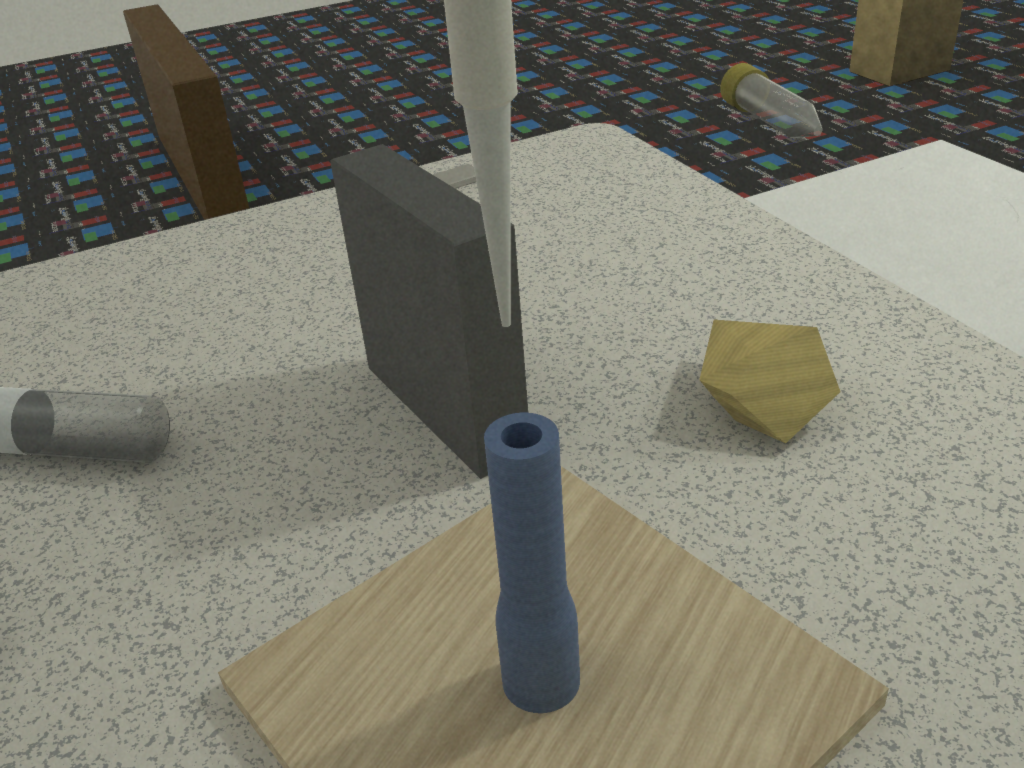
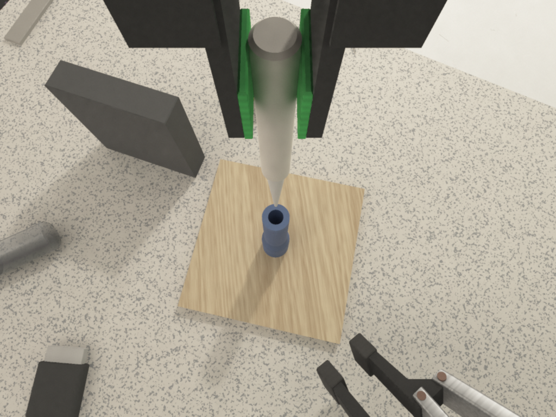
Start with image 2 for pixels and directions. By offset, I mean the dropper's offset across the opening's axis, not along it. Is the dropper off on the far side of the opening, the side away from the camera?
No
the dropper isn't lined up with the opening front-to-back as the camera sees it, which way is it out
forward, toward the camera
